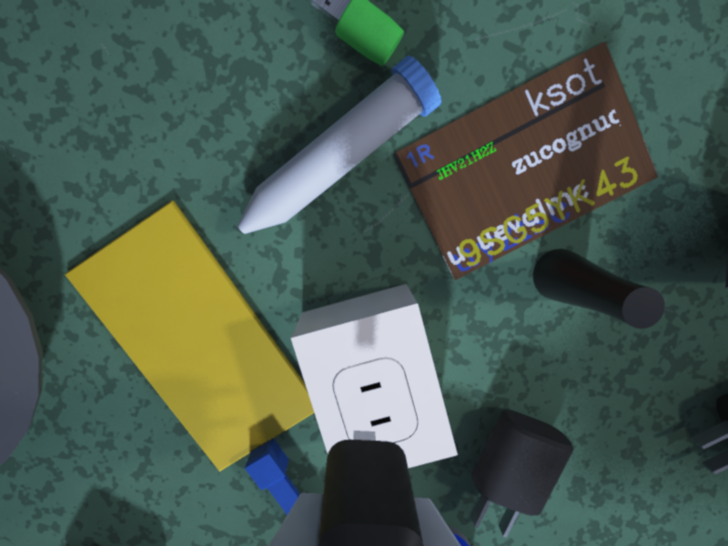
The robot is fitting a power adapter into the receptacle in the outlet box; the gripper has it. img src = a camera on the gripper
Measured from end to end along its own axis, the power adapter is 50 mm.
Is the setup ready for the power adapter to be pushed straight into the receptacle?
Not yet. Roll the power adapter 19° anticlockwise, as seen from its tail end. Shift the power adapter 0.51 cm to the right and 0.49 cm toward the viewer. Then guide it straight in.

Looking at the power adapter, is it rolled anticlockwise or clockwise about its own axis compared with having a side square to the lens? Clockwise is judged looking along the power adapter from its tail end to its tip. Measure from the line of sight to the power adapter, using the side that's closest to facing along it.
clockwise
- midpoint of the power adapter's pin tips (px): [362, 452]
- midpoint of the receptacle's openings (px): [375, 404]
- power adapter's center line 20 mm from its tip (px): [364, 497]
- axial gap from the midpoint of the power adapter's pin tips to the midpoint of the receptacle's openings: 1.99 cm
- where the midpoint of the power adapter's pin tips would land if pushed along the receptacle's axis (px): [361, 419]
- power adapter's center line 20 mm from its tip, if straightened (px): [364, 497]
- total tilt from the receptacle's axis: 0°
